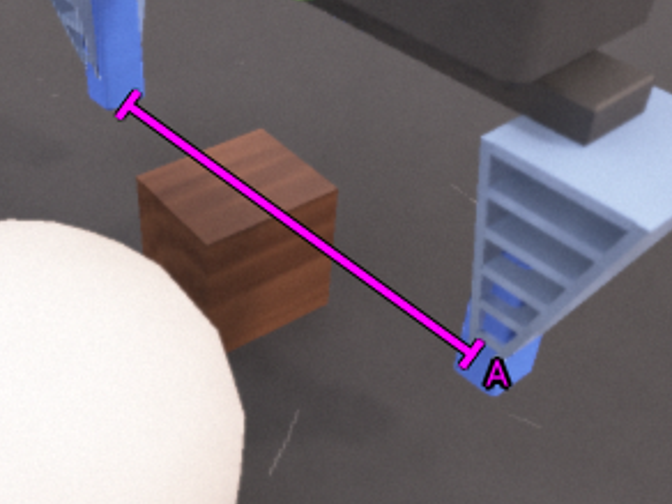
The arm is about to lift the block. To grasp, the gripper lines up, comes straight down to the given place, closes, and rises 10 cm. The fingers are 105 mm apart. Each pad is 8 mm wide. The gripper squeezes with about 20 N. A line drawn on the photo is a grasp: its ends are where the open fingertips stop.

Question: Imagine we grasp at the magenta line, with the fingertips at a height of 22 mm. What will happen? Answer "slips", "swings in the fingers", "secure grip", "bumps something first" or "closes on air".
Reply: secure grip
